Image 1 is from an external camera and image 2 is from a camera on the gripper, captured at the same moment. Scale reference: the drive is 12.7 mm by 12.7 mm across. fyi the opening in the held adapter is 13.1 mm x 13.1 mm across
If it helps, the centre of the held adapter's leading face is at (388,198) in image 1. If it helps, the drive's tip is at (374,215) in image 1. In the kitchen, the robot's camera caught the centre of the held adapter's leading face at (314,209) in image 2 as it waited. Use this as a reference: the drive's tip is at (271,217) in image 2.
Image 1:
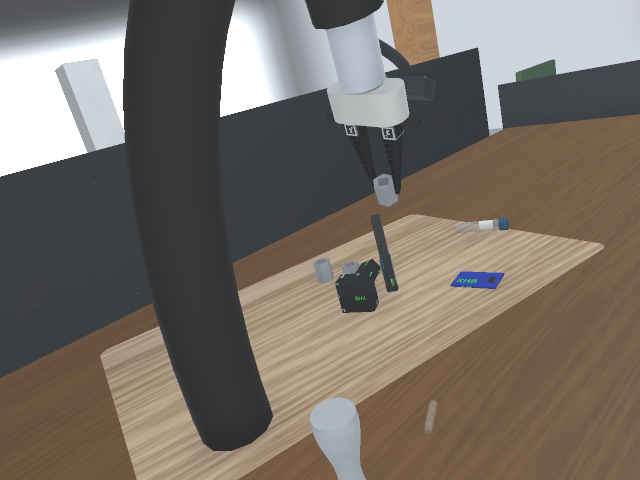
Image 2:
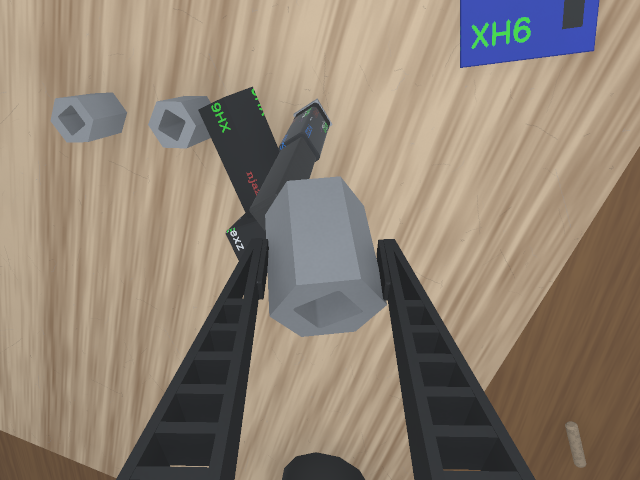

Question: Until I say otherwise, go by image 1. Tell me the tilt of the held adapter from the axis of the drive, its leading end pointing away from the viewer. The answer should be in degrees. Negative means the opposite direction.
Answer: +23

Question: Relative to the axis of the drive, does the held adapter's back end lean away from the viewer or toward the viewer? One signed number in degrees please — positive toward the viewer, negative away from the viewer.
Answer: +23
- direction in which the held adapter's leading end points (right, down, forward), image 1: [0.31, 0.58, 0.75]
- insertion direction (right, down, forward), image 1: [0.26, 0.85, 0.45]

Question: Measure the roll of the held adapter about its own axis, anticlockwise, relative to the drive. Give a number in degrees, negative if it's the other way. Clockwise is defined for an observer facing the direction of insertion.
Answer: -2

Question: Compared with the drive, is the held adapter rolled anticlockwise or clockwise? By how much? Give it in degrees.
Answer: clockwise, 2°
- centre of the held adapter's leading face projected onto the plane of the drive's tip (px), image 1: (391,212)
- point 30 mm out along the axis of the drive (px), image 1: (370,196)
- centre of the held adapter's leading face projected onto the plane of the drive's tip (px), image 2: (321,181)
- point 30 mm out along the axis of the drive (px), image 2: (251,265)
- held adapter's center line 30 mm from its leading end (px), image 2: (326,297)
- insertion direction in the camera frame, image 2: [0.12, -0.52, 0.85]
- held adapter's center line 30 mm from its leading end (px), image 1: (383,183)

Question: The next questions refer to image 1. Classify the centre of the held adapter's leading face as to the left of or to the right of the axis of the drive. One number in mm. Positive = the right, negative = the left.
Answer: +22.8

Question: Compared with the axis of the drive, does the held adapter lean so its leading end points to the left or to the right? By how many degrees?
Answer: right, 3°

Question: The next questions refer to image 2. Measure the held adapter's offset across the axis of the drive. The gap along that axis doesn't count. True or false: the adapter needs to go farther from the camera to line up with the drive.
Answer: True
